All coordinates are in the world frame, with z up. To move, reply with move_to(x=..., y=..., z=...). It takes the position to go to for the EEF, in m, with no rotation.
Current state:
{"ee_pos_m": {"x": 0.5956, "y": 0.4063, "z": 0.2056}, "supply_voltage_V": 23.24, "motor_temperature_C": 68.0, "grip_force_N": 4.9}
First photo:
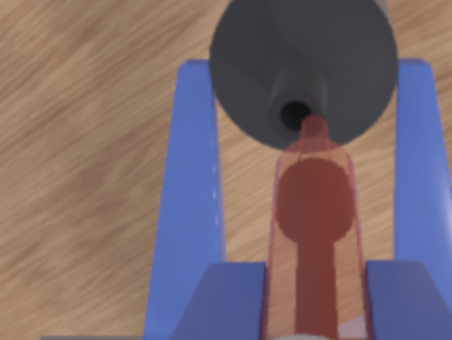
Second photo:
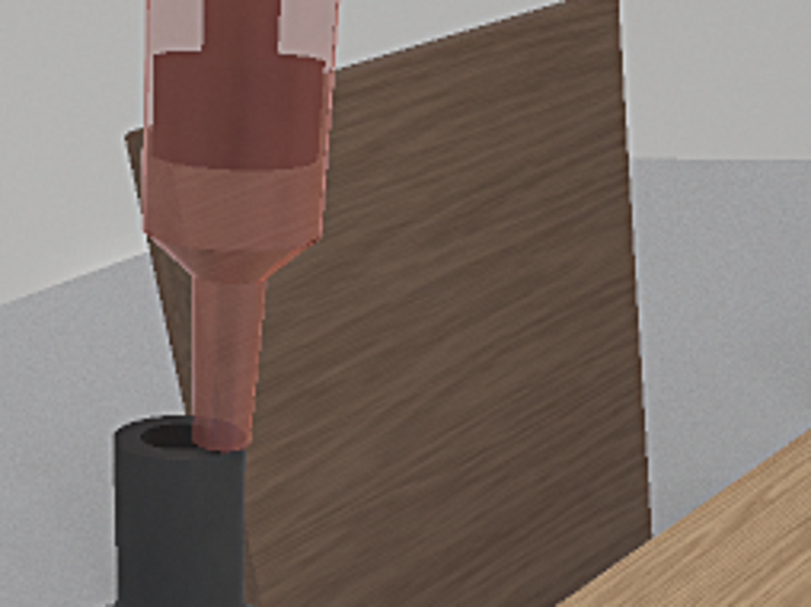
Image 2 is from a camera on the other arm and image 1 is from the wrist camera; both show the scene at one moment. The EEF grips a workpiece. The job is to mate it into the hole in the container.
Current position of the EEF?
{"x": 0.5956, "y": 0.4063, "z": 0.2056}

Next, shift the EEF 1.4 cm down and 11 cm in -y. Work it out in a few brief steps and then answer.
Now at {"x": 0.5956, "y": 0.4063, "z": 0.2056}
Move by {"x": 0.0000, "y": -0.1100, "z": -0.0140}
x: 0.5956 + 0.0000 = 0.5956
y: 0.4063 - 0.1100 = 0.2963
z: 0.2056 - 0.0140 = 0.1916
Final answer: move_to(x=0.5956, y=0.2963, z=0.1916)

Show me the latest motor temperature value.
68.0 C
